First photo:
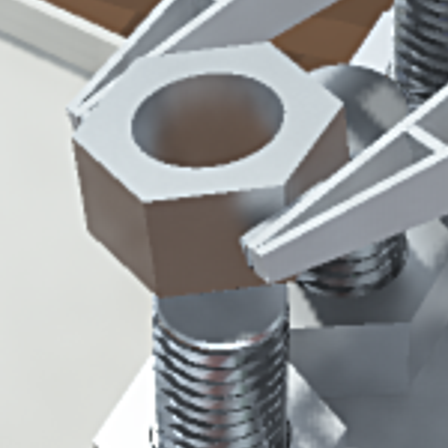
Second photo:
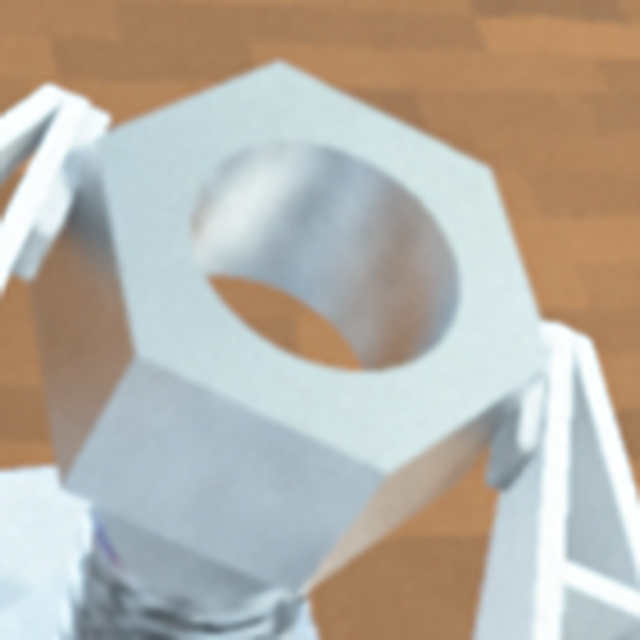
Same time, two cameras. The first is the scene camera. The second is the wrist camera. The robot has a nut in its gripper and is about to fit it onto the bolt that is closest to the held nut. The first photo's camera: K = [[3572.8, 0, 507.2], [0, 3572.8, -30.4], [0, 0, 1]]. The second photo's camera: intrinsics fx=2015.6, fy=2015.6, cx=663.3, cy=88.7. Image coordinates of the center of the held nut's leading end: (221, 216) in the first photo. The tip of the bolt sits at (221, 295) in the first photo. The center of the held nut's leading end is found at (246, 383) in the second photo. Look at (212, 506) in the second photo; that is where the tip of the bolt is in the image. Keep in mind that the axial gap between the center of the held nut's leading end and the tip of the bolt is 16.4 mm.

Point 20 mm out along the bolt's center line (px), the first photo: (221, 198)
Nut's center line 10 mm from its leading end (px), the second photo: (294, 308)
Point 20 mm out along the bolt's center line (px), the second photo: (256, 354)
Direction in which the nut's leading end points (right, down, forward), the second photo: [-0.48, 0.65, 0.59]
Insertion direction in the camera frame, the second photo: [-0.31, 0.71, 0.63]
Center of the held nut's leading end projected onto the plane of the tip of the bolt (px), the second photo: (211, 506)
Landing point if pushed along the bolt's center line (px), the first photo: (221, 295)

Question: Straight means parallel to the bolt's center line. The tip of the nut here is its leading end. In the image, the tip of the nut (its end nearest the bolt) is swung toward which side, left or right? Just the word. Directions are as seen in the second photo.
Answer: left

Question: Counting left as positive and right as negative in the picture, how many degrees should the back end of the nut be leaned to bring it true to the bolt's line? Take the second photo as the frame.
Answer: 11°
